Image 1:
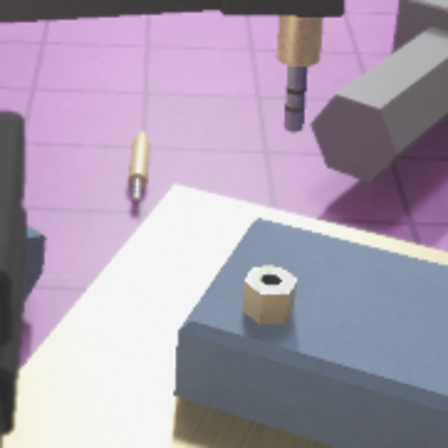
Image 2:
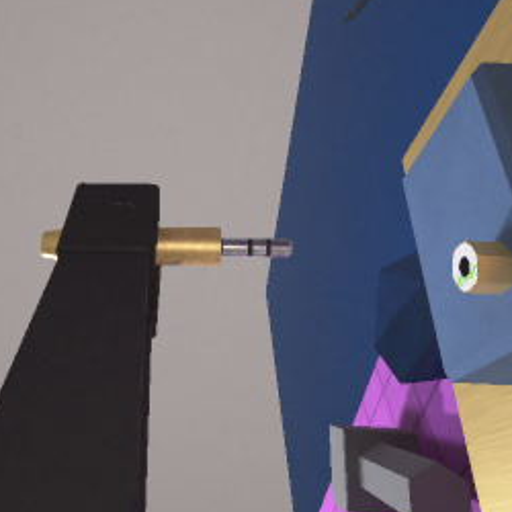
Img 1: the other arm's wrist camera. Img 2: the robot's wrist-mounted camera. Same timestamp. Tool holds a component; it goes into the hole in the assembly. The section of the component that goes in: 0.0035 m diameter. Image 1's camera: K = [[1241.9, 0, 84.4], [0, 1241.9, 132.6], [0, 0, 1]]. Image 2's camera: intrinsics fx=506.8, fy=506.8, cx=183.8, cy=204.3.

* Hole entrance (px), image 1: (270, 280)
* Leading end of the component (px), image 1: (293, 129)
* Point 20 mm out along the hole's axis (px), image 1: (279, 191)
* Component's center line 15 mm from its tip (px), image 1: (298, 52)
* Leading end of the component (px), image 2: (291, 248)
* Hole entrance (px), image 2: (464, 266)
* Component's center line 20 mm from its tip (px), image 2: (189, 246)
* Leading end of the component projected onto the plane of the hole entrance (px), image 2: (465, 255)
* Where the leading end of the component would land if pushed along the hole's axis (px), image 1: (277, 286)

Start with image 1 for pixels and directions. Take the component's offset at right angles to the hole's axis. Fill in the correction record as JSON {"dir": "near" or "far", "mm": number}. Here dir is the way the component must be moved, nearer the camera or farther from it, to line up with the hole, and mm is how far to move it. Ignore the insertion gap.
{"dir": "far", "mm": 1.8}

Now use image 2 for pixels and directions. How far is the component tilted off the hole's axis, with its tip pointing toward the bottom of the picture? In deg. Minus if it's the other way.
-1
